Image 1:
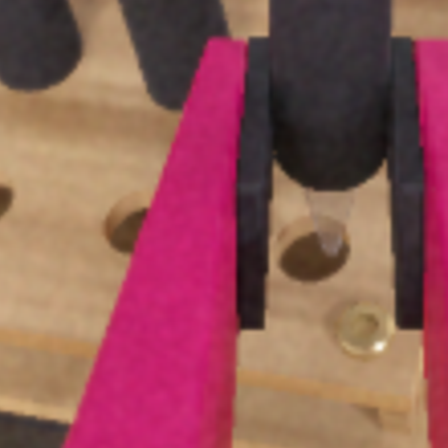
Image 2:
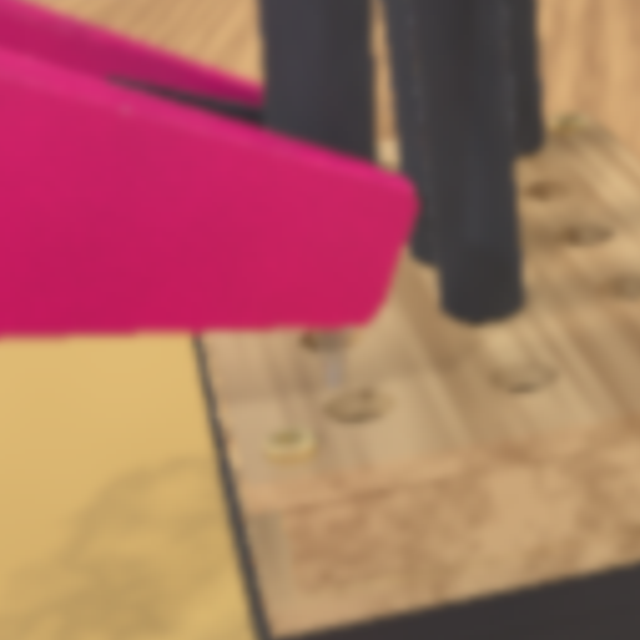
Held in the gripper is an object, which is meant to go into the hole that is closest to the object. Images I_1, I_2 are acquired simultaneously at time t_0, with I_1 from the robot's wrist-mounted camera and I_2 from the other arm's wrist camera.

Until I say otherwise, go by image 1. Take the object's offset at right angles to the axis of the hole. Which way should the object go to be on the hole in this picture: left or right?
left
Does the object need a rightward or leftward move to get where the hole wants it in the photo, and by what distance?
Leftward, 1.7 mm
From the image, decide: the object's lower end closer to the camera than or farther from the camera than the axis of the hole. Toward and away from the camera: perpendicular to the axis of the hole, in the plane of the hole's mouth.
Closer
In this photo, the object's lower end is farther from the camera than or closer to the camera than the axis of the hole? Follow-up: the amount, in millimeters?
Closer, 3.7 mm
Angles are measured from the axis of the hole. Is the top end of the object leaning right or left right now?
Right
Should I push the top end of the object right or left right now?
Left
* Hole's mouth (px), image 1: [312, 247]
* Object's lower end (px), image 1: [330, 249]
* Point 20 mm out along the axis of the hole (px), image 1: [284, 130]
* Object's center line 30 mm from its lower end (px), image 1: [330, 46]
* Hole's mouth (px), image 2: [359, 406]
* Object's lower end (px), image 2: [335, 384]
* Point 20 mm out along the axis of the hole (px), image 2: [335, 233]
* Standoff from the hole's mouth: 4.7 mm
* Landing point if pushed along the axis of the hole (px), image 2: [340, 423]
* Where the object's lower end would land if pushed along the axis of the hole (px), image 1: [336, 274]
